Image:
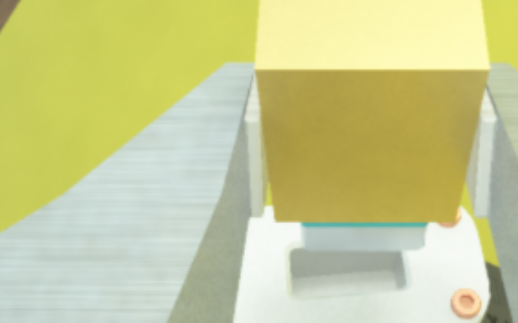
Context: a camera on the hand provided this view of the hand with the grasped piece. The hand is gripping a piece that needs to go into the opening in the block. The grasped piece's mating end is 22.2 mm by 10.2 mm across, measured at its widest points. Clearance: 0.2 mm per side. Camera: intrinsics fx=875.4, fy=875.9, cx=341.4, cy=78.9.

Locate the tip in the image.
[362, 227]
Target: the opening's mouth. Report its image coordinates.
[347, 265]
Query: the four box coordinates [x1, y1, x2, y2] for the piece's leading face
[304, 203, 421, 251]
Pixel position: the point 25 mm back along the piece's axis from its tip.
[365, 154]
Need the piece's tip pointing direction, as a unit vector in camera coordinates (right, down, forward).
[0.00, 0.60, 0.80]
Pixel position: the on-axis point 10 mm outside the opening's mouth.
[349, 242]
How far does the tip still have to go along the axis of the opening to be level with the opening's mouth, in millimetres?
16.0 mm
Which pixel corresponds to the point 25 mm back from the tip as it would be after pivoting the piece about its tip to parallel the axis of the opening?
[371, 153]
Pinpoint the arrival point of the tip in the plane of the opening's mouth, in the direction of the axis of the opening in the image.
[358, 265]
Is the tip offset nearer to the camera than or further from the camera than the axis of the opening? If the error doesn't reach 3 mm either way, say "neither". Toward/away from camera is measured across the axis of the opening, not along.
neither
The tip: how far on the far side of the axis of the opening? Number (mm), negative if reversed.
0.4
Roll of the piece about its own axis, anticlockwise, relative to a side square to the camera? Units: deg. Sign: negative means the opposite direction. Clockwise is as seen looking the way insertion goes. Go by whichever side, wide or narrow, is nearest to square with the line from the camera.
3
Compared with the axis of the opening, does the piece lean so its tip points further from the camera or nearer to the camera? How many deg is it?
further, 1°
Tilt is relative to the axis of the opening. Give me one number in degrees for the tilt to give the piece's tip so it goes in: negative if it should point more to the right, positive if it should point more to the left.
+2°
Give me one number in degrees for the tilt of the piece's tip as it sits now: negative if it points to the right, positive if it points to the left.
-2°
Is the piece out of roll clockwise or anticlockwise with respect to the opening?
clockwise
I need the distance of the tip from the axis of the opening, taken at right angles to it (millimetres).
2.1 mm
